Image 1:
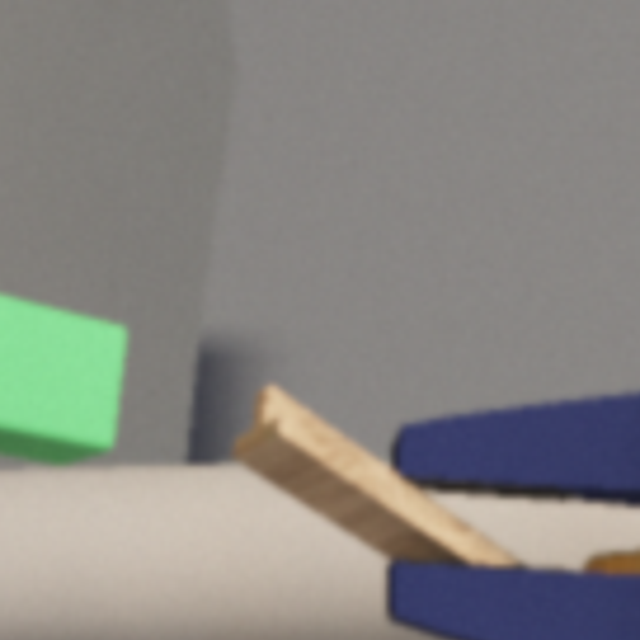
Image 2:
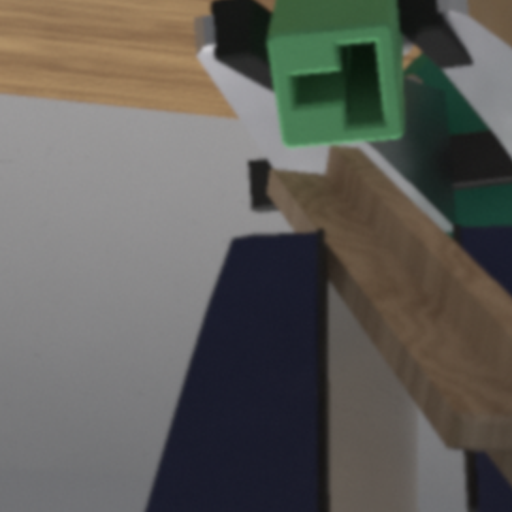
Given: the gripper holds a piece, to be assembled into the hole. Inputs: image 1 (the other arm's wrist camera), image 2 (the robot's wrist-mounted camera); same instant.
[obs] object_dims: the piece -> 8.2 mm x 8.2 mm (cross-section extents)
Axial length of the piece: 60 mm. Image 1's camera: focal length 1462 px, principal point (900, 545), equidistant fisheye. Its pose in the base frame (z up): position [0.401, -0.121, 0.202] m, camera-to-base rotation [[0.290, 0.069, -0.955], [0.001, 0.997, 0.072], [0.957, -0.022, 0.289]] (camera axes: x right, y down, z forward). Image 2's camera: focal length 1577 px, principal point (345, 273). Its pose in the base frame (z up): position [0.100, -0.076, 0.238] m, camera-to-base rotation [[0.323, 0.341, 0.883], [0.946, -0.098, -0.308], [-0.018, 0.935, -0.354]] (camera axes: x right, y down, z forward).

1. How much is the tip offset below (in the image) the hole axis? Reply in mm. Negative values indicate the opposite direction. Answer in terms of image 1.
-2.3

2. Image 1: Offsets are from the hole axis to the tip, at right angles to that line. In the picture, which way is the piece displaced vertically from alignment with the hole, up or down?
Up

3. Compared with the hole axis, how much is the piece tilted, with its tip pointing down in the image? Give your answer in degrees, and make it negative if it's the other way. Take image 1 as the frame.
-18

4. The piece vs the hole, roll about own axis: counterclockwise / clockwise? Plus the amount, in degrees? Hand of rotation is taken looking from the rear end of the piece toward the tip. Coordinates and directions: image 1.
17° clockwise

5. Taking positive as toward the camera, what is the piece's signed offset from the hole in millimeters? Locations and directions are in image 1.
+0.6 mm

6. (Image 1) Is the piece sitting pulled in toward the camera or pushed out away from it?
Pulled in toward the camera, 0.6 mm.

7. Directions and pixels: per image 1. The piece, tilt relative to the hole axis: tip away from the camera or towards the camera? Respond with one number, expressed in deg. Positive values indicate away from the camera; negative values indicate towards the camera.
-4

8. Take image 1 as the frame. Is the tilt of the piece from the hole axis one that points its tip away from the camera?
No

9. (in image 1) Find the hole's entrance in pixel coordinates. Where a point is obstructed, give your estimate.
(94, 399)

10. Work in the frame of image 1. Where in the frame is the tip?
(258, 415)

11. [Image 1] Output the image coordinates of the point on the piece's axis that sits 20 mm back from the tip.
(369, 491)

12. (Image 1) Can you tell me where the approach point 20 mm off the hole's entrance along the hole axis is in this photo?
(245, 433)

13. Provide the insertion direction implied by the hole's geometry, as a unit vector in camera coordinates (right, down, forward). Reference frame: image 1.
[-0.55, -0.14, -0.82]

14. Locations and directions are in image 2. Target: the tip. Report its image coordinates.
(309, 184)

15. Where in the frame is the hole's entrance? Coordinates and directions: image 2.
(336, 87)

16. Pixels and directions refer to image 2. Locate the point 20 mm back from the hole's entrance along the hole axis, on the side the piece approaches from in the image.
(329, 166)

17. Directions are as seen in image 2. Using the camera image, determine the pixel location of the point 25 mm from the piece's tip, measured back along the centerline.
(374, 262)

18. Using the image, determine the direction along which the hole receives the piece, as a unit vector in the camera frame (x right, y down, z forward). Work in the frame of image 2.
[0.03, -0.48, 0.88]

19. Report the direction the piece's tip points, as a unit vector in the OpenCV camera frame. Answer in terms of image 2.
[-0.23, -0.31, 0.92]

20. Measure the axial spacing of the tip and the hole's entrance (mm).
20.9

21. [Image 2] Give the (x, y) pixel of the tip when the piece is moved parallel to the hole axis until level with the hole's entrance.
(319, 99)

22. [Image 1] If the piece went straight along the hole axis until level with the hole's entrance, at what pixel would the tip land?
(101, 379)

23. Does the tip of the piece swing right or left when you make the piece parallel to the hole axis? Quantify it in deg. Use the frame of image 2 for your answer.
14° right

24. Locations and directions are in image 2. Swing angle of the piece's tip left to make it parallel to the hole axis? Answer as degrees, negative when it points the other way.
-14

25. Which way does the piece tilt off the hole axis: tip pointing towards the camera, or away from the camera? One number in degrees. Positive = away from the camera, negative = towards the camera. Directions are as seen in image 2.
12

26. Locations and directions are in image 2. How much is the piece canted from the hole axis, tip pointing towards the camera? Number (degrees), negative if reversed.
-12

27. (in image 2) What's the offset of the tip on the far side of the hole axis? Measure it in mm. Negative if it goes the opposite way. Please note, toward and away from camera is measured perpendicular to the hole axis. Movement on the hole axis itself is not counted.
1.6

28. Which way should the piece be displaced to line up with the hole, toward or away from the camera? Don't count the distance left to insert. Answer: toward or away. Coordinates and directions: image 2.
toward
